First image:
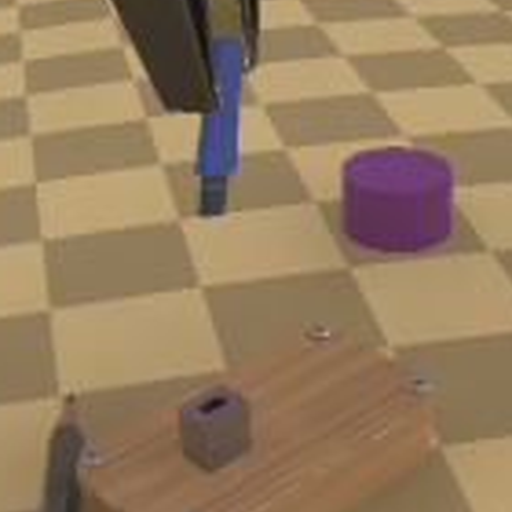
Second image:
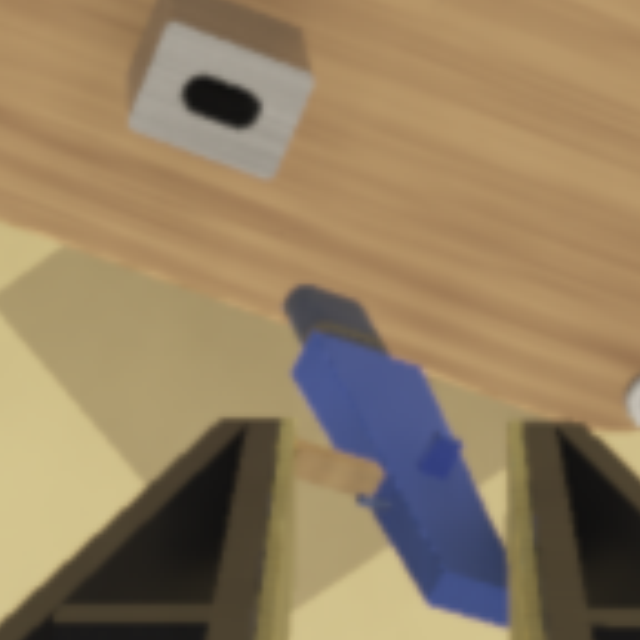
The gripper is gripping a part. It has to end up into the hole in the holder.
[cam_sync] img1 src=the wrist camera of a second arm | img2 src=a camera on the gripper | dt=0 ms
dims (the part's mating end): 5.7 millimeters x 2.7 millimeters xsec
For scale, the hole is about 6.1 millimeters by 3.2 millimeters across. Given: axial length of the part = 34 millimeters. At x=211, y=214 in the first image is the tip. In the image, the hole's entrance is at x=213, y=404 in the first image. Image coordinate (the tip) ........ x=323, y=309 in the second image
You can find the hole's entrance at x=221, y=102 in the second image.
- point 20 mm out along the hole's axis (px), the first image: x=206, y=321
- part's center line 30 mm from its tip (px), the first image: x=225, y=59
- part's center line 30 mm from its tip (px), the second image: x=456, y=561
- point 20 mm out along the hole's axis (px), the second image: x=232, y=191
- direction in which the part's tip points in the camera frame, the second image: [-0.27, -0.46, 0.84]
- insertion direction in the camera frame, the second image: [-0.11, -0.39, 0.91]
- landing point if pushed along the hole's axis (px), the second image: x=284, y=105
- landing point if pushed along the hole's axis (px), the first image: x=225, y=392
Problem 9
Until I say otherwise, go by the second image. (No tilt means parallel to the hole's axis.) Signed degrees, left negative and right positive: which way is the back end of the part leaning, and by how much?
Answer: +9°
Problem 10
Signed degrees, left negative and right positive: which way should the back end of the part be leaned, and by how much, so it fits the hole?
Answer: -9°
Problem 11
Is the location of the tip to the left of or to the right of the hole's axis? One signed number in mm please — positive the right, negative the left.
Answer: 5
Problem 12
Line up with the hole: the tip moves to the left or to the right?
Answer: left
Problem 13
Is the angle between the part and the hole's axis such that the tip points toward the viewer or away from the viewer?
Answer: toward
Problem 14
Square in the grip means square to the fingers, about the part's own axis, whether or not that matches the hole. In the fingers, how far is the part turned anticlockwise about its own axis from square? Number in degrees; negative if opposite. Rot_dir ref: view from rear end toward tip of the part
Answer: -27
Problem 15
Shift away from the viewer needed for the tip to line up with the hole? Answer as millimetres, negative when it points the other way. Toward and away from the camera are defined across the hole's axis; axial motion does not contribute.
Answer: -1
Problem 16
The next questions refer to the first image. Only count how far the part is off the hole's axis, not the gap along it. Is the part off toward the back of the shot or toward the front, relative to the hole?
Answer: Toward the back
